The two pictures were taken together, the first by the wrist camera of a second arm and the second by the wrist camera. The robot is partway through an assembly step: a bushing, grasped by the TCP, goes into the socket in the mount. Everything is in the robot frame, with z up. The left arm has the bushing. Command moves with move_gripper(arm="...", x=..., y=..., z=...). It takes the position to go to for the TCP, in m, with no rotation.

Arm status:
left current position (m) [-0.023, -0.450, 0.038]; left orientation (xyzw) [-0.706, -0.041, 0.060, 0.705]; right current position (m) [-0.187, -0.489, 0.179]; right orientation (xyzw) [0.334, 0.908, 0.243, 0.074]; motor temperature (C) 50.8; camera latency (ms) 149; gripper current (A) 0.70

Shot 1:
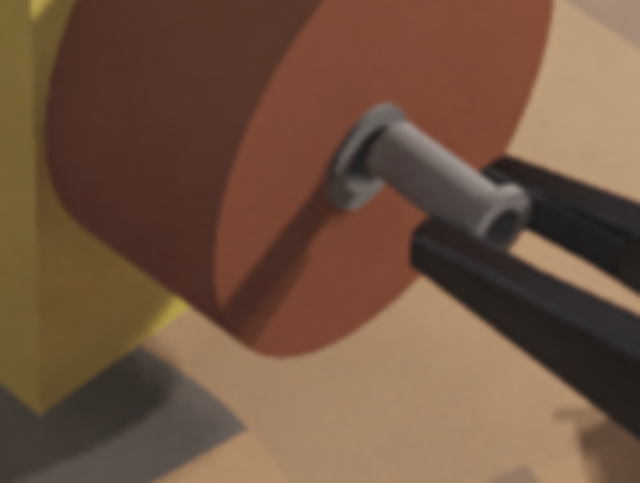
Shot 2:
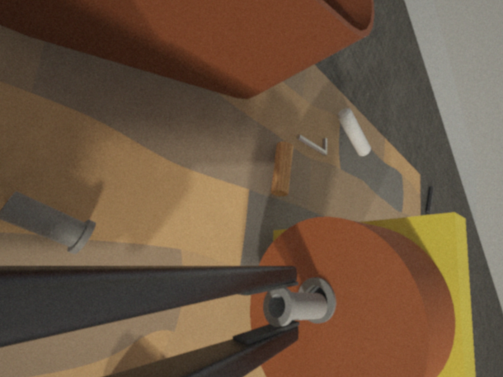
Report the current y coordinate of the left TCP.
-0.450 m

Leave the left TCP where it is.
move_gripper(arm="left", x=-0.023, y=-0.450, z=0.038)
